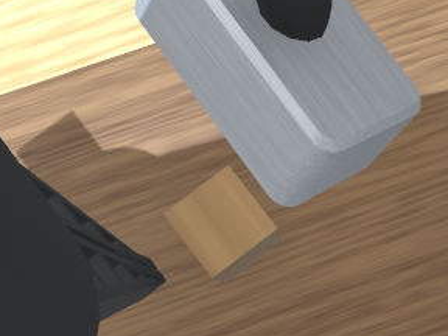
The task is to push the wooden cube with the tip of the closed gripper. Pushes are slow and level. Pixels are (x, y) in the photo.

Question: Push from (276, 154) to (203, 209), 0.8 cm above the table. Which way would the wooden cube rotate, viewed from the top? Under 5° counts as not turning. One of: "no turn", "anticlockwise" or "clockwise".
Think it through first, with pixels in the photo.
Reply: In the photo, it goes mostly left.
The center of mass is at (226, 228).
The push's line passes above the center of mass.
Pushing left, above the center of mass, turns it counterclockwise.
Answer: anticlockwise
